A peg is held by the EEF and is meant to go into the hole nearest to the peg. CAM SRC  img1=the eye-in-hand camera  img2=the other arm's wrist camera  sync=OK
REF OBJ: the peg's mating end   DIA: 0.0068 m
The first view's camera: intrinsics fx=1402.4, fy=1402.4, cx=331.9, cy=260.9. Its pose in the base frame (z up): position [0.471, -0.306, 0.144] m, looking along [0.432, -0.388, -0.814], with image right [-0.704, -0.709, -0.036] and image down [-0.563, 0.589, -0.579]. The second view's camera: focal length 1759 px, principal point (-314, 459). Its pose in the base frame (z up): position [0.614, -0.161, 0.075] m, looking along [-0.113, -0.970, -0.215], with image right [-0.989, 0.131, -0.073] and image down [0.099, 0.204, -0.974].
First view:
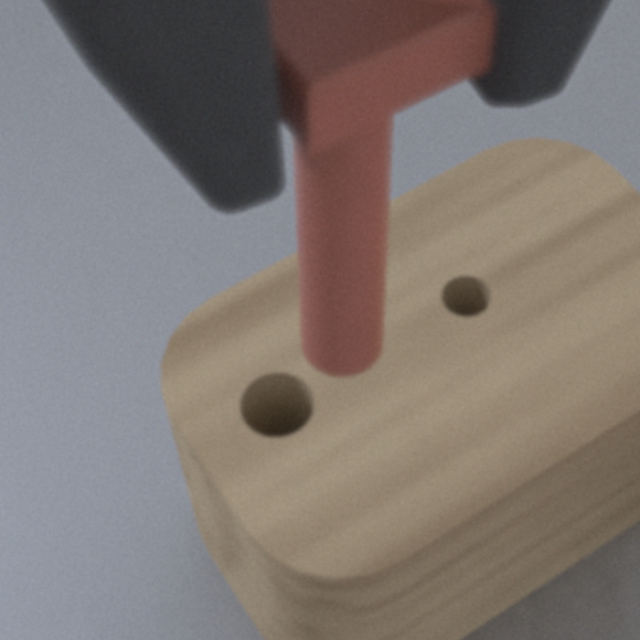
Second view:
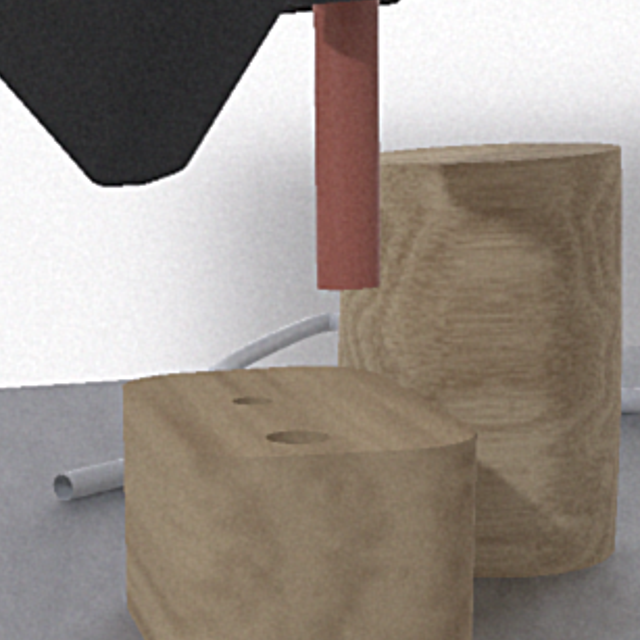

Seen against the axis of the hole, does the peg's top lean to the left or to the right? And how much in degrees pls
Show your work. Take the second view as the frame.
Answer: Tip at (348, 287)
30 mm back along its center line: (345, 12)
If it were straight, that would be at (350, 11)
The difference has a component of 4.8 px to the left
At about 9.85 px/mm, that's 4.8 / 9.85 = 0.5 mm
Its top leans asin(0.5 / 30) = 1° that way, so its tip points to the right
Answer: 1 degree left
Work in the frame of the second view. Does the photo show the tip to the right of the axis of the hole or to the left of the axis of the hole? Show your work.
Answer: Tip at (348, 287), hole at (297, 437)
Gap along the axis ≈ 16.1 mm
Pushed straight in, it lands at (347, 427)
Its miss has a component of 49.5 px to the right
Scale that way ≈ 9.39 px/mm
Offset = 49.5 / 9.39 = 5.3 mm
Answer: right
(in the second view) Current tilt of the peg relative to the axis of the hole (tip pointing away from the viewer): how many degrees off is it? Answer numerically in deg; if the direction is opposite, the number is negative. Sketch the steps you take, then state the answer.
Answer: If it were straight, the peg would be seen about 82° from end-on
It's seen about 84° from end-on
Its top leans 84 - 82 = 2° away from the viewer, so its tip points toward the viewer
Answer: -2
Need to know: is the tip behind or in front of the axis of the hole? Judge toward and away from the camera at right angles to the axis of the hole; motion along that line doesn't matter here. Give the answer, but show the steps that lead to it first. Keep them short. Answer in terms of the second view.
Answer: The second view: tip at (348, 287), hole at (297, 437)
The first view: tip at (342, 342), hole at (277, 404)
Let g be the gap along the axis, d the offset away from the second view's camera, and s the offset to the right in the second view
s ≈ 5.3 mm
In the second view it looks 16.8 mm out along the axis: 0.98 g + 0.22 d = 16.8
In the first view it looks 6.0 mm across the axis (right is positive): 0.99 d + 0.17 s = 6.0
Solving: g = 16.0 mm, d = 5.2 mm
Answer: behind
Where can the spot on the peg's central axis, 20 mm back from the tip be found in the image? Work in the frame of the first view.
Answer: (342, 185)
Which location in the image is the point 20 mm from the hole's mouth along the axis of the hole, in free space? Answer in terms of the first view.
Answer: (260, 282)
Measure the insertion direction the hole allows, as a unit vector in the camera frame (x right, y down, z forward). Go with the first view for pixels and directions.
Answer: [0.04, 0.58, 0.81]
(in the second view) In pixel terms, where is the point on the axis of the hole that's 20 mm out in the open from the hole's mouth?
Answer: (298, 259)
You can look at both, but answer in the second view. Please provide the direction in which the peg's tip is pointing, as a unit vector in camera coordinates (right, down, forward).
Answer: [0.08, 0.98, 0.17]
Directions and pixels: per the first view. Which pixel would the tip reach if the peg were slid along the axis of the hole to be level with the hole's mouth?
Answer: (347, 436)
